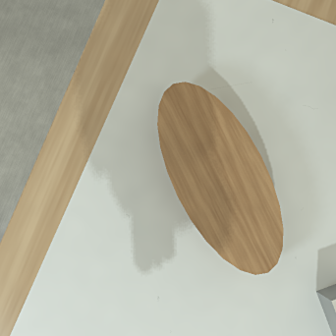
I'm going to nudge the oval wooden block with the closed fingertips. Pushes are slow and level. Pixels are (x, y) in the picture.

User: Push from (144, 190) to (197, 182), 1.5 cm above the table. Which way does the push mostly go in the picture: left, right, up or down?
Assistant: right

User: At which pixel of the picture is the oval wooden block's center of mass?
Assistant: (218, 178)

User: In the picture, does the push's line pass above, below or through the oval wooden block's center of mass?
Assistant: Through it

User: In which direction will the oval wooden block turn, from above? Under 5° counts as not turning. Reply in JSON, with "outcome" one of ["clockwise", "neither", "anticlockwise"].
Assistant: {"outcome": "neither"}
